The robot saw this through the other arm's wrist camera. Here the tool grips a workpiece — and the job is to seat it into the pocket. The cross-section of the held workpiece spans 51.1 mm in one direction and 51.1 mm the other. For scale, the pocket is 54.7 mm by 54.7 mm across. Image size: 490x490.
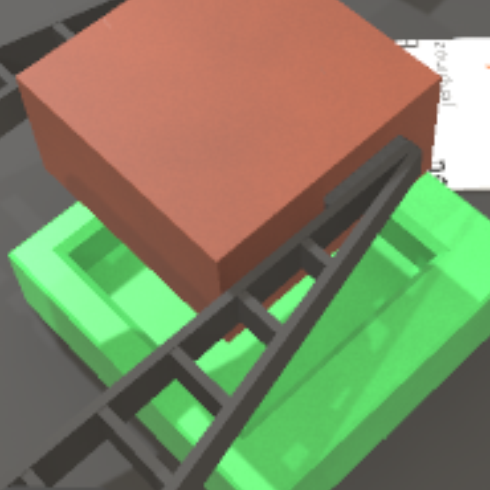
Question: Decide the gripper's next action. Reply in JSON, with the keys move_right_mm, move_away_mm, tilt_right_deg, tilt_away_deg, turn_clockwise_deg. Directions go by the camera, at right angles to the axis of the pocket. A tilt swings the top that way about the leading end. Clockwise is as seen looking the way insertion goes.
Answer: {"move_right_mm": 1.0, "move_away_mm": 0.7, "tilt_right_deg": 0, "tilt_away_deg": 0, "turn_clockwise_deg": 0}
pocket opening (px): (250,249)
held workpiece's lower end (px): (237,168)
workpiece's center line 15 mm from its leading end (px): (232,120)
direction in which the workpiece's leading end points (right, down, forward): [0.01, 0.59, 0.81]
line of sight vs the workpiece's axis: 35 deg
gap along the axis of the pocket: 30.9 mm
